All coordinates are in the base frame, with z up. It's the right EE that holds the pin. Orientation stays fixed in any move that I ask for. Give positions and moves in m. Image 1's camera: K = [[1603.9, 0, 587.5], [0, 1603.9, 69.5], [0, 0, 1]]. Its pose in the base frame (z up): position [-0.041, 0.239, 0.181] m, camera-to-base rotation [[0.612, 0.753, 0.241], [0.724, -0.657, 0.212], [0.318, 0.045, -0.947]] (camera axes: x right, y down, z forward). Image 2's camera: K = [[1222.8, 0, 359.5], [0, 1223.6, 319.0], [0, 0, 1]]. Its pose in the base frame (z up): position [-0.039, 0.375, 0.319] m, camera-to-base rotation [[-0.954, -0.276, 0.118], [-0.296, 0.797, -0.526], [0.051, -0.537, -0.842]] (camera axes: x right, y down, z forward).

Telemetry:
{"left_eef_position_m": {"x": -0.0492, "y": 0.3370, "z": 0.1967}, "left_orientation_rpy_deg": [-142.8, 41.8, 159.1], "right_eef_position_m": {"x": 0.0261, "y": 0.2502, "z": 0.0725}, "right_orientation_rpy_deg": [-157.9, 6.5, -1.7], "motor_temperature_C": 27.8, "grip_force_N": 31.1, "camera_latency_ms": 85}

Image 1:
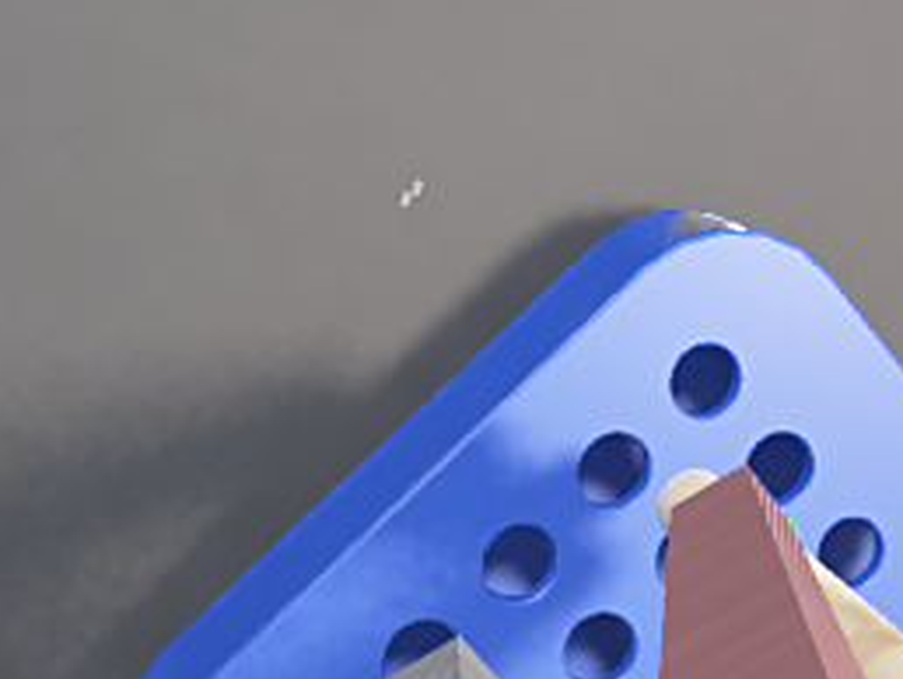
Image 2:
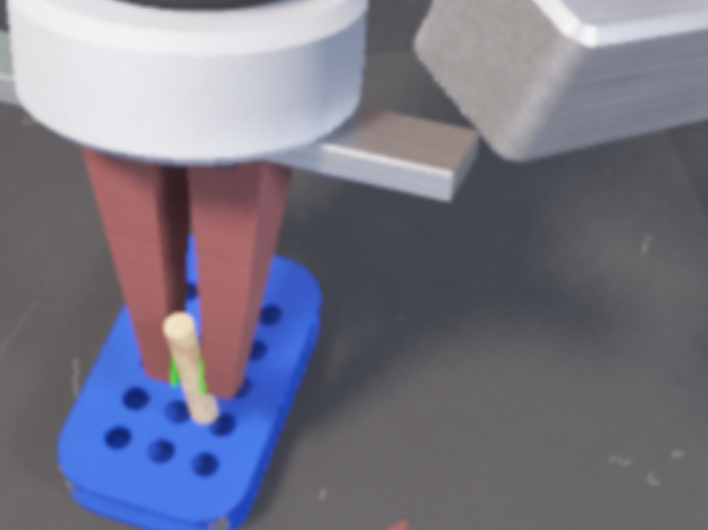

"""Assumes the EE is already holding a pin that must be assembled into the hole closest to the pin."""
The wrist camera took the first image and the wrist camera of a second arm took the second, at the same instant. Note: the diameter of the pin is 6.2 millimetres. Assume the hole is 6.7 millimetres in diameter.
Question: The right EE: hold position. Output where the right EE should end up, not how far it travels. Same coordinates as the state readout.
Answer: {"x": 0.0261, "y": 0.2502, "z": 0.0725}
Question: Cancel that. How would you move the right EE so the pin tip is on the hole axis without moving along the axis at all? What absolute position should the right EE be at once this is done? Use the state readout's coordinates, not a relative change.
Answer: {"x": 0.0230, "y": 0.2478, "z": 0.0725}
